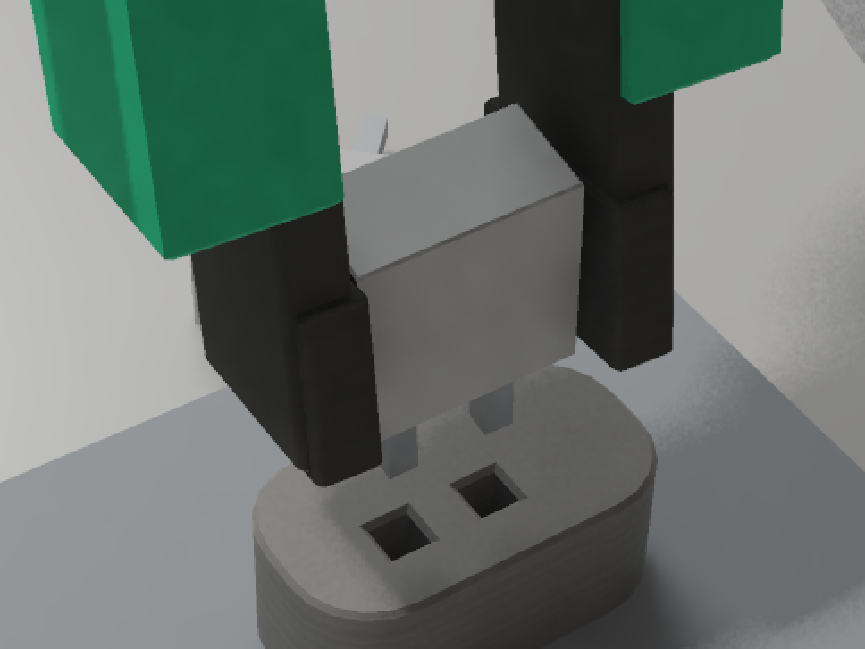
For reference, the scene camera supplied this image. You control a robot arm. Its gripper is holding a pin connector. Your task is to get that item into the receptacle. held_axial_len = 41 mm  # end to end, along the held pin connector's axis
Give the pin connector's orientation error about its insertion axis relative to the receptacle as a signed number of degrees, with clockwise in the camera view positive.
4°

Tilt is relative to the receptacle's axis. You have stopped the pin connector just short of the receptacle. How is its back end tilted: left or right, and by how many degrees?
Left, 2°

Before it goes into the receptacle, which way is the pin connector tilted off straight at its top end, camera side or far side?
Camera side

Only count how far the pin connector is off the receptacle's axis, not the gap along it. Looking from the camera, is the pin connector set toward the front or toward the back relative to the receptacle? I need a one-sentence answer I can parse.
It is set toward the back.

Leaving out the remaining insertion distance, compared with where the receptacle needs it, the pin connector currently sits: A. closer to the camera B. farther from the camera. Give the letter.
B

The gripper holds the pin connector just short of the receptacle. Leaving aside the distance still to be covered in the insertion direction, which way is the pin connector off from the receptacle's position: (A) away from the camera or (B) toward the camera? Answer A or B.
A
